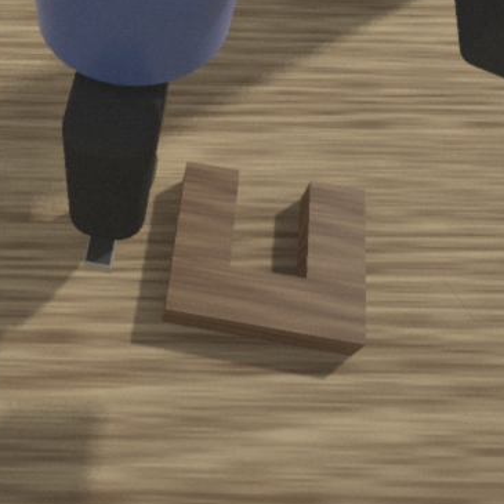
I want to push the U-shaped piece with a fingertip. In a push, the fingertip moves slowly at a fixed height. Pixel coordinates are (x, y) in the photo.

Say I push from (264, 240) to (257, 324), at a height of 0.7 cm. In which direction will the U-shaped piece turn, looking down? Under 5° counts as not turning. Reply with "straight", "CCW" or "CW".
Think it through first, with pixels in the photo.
In the photo, it goes mostly down.
The center of mass is at (264, 263).
The push's line passes through the center of mass.
Pushing down, through the center of mass, slides it with almost no turn.
Answer: straight
